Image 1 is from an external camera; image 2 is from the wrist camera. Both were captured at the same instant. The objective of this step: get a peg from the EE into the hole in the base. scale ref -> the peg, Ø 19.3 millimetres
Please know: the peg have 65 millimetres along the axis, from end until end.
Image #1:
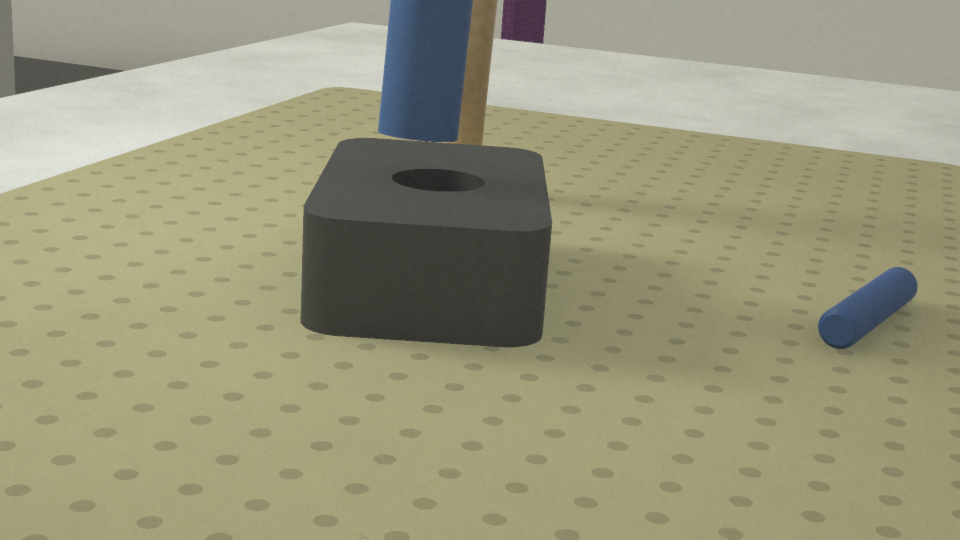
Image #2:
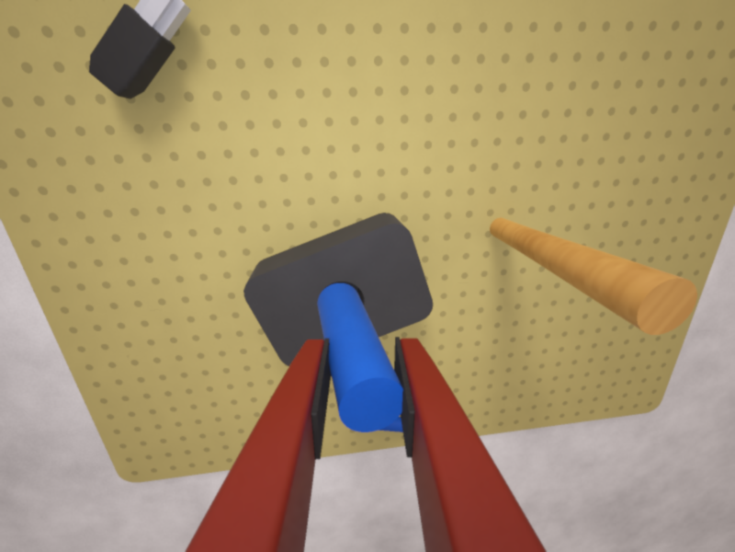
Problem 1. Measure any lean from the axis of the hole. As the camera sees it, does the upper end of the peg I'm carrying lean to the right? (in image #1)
Yes
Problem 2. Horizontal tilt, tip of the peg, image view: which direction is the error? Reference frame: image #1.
Left
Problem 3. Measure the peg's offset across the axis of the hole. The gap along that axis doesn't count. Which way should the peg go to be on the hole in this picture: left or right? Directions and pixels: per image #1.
right
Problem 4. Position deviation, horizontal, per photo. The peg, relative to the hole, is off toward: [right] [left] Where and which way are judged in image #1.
Left
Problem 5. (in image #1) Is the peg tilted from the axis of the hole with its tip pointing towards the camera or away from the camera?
towards
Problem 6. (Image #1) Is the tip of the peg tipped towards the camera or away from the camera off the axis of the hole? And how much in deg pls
5° towards
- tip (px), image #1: (417, 135)
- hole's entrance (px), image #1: (438, 179)
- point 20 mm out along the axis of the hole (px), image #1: (443, 98)
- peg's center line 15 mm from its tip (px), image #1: (424, 73)
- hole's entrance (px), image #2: (341, 302)
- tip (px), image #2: (338, 302)
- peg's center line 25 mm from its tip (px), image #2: (348, 331)
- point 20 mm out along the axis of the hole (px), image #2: (343, 322)
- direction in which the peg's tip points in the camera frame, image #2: [-0.22, -0.37, 0.90]
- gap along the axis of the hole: 10.5 mm
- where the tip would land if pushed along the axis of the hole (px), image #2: (337, 293)
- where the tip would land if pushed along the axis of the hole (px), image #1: (415, 178)
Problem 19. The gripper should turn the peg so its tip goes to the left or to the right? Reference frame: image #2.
So the tip goes to the right.
